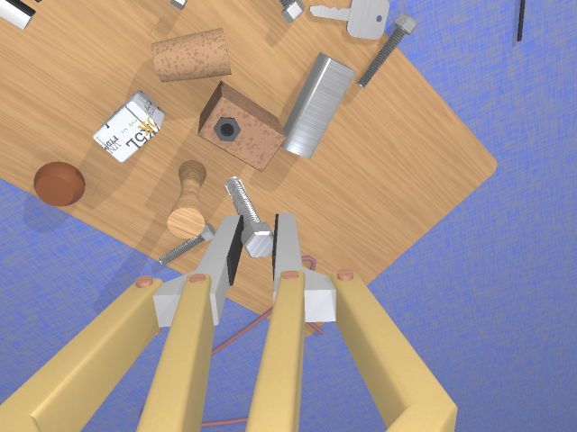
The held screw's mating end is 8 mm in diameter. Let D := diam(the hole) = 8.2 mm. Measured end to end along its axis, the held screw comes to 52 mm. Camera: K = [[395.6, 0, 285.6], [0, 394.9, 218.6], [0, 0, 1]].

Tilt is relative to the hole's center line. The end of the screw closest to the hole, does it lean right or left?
It leans left.

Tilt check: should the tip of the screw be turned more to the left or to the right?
right

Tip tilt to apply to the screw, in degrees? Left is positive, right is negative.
-10°

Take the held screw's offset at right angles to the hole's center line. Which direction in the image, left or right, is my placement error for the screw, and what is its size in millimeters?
Right, 1 mm

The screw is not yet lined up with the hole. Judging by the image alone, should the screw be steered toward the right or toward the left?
Toward the left

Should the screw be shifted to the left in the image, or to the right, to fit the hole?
It should be shifted to the left.

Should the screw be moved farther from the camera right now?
No

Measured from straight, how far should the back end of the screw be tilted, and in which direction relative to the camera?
4°, toward the camera

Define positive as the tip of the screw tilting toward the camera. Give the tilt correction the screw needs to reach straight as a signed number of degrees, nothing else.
-4
